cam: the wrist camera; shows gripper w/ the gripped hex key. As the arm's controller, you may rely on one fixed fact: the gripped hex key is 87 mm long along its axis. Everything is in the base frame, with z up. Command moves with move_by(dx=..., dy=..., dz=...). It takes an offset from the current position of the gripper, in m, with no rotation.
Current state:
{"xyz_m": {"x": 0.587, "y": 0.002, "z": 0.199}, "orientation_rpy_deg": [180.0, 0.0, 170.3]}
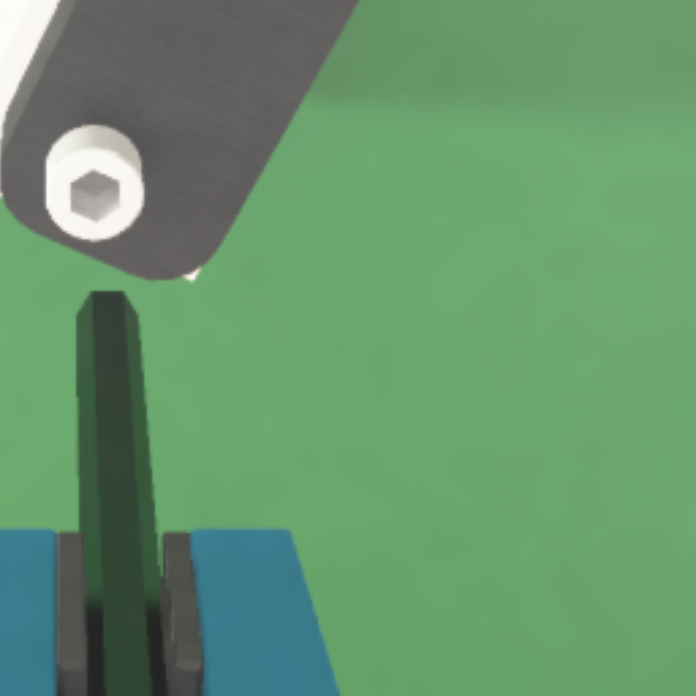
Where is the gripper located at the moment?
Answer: {"x": 0.587, "y": 0.002, "z": 0.199}
